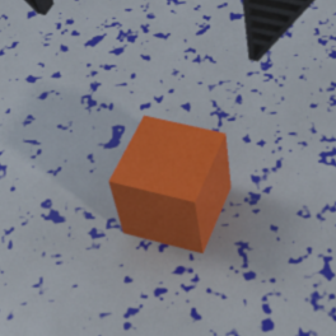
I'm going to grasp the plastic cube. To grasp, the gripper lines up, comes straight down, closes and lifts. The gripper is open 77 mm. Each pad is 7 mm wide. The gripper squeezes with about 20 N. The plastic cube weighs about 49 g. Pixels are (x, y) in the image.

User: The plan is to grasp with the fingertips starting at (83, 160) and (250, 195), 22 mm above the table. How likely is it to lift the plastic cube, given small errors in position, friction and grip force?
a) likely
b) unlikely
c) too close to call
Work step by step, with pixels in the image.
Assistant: Way in: clear.
The fingers overlap it by 16 mm from their tips.
Width at the pads: 37 mm
Once gripped, the pads press on it head-on.
Weight: about 49 g
Center of mass: (173, 184), 1 mm horizontally from the middle of where it's gripped
The pads can hold that.
Answer: a
